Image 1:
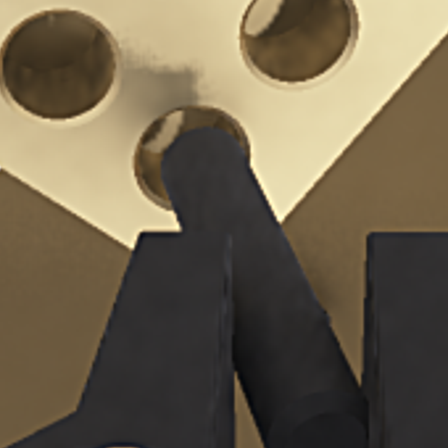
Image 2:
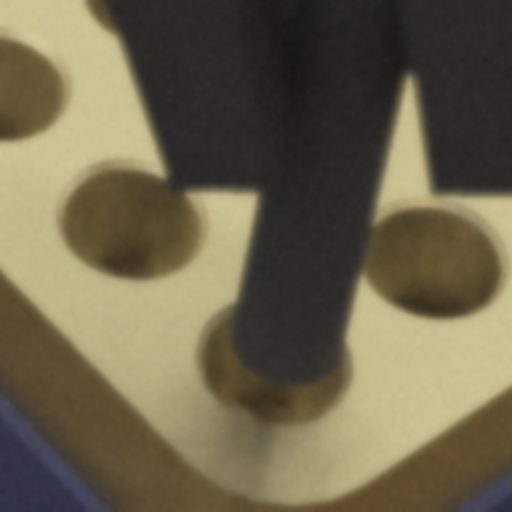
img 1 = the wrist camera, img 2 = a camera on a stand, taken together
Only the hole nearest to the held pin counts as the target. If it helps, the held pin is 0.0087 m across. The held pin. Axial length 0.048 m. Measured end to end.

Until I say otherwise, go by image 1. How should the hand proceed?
It's lined up and straight, so slide it straight in.

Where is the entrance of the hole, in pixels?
(192,160)

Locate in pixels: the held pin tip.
(200,161)

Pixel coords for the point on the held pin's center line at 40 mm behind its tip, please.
(300,388)

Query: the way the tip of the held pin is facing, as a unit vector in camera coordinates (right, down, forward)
[-0.23, -0.56, 0.80]

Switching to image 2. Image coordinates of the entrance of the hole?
(274,360)

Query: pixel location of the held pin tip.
(285,347)

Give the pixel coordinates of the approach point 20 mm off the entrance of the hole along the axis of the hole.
(308,199)

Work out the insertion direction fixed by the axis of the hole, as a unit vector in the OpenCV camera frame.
[-0.05, 0.68, 0.73]

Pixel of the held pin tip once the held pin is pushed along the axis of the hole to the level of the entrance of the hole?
(283,357)

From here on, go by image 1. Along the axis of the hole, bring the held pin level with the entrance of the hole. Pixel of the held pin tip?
(198,156)

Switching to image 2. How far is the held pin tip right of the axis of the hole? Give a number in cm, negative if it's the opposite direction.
0.06

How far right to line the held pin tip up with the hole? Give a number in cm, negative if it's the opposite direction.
-0.06
